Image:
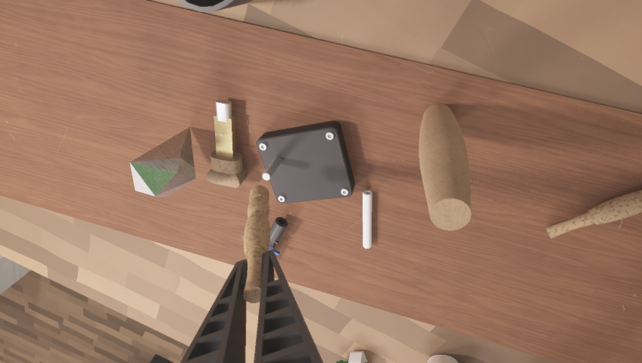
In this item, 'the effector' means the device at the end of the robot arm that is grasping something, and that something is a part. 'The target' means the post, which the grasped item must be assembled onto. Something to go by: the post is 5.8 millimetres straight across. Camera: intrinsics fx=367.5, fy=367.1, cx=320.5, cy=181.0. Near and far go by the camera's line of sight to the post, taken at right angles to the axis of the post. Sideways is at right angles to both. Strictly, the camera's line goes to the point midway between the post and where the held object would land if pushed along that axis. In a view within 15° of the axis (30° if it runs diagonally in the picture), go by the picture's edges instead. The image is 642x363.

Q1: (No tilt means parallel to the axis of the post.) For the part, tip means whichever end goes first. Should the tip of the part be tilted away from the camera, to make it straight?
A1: No

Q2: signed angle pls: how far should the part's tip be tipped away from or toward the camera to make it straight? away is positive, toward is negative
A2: -16°

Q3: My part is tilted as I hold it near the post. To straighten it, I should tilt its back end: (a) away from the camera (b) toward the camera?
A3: a

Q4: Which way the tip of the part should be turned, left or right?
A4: It should be turned to the right.

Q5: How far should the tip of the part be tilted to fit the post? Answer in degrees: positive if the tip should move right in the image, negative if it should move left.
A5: +13°

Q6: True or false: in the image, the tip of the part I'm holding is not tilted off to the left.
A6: False

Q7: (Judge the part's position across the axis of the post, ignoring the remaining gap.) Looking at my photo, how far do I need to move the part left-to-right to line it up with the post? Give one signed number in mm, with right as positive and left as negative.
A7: -3 mm

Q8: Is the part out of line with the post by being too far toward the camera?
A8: No

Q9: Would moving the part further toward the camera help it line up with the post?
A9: Yes

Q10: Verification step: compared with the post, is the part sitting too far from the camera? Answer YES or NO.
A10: YES
